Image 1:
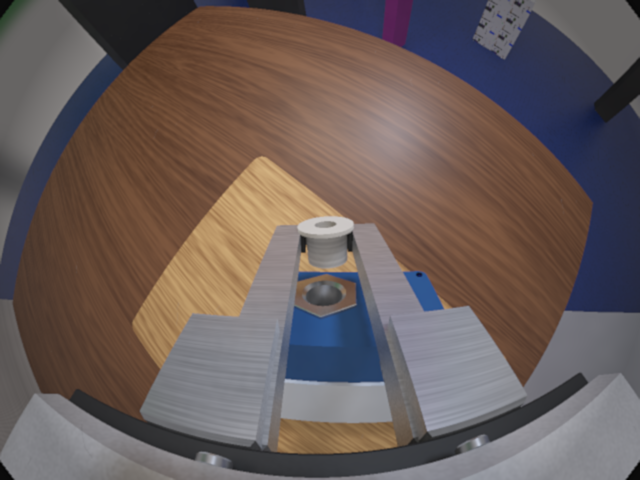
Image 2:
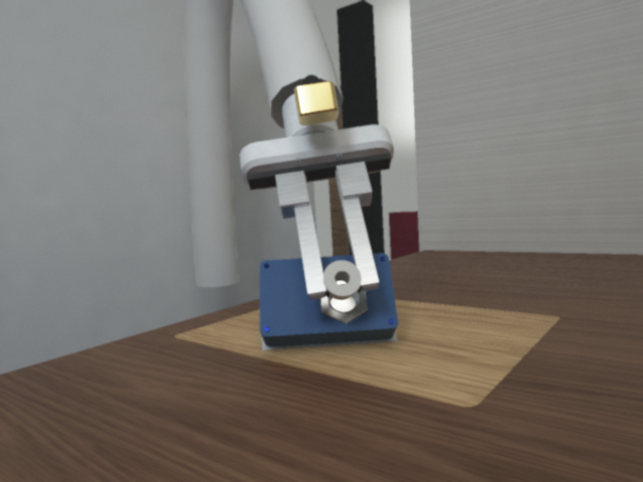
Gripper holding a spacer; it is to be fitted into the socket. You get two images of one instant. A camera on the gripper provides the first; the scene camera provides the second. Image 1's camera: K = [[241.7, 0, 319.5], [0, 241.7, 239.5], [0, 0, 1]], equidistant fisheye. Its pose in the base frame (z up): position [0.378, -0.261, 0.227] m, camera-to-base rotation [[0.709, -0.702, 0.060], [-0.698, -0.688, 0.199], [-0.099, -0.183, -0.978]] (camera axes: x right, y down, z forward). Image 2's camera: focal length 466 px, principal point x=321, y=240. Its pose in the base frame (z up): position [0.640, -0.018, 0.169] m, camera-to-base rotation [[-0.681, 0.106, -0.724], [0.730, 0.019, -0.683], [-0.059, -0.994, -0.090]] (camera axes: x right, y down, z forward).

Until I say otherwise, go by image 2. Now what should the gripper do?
Tilt the spacer's rear end 2° left, pivoting on its leading end. Shift the spacer 2.7 mm right. Then slide it straight in.
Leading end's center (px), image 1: x=327, y=259
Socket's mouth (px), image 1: x=323, y=292
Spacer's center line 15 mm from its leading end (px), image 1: x=326, y=231
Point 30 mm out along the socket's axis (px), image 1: x=322, y=243
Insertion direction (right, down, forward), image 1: [0.04, 0.92, 0.39]
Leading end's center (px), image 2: x=340, y=287
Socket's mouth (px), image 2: x=343, y=298
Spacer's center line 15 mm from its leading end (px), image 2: x=341, y=280
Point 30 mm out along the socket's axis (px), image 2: x=344, y=283
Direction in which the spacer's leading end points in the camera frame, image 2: [-0.02, 0.46, 0.89]
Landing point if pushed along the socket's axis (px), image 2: x=340, y=298
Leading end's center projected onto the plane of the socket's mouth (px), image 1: x=328, y=292
